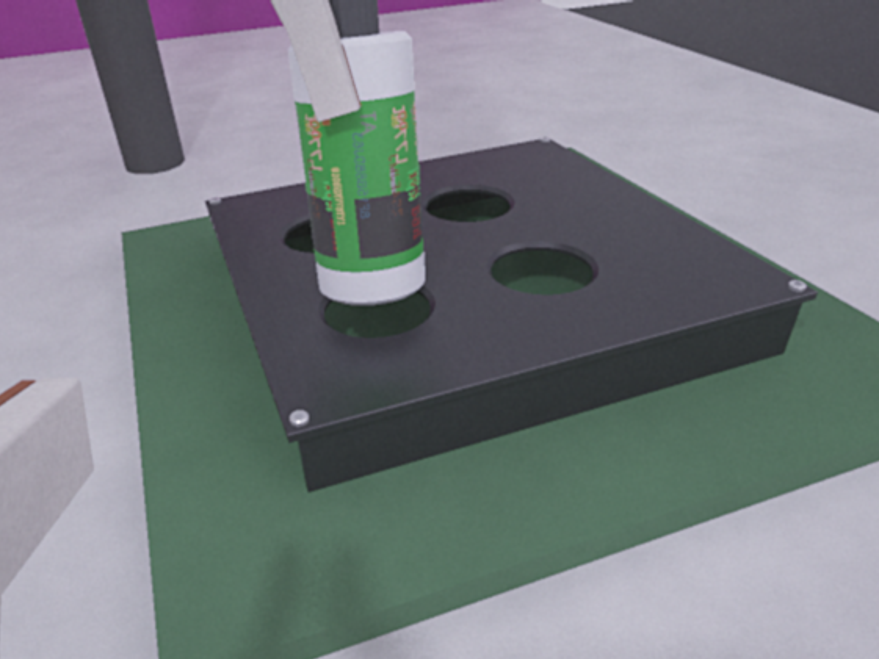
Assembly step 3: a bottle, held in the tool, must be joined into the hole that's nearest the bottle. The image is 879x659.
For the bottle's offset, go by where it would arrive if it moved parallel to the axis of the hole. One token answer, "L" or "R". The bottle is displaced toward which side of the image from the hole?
L

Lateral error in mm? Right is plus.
-1 mm

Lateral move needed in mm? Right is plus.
1 mm

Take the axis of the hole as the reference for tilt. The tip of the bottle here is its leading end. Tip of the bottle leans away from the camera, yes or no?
No

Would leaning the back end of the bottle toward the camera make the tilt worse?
No

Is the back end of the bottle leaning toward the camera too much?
No
